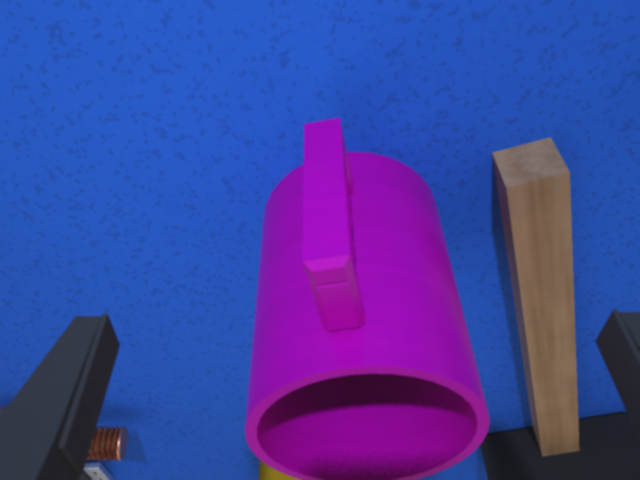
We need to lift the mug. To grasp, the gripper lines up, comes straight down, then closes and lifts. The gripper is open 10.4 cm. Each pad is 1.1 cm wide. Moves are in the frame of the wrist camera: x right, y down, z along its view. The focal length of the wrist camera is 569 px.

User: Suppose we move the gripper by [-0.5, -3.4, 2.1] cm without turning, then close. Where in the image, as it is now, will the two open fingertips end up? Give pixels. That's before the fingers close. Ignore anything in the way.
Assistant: [126, 177] and [543, 176]

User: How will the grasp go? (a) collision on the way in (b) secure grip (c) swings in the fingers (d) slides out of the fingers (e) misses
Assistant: e
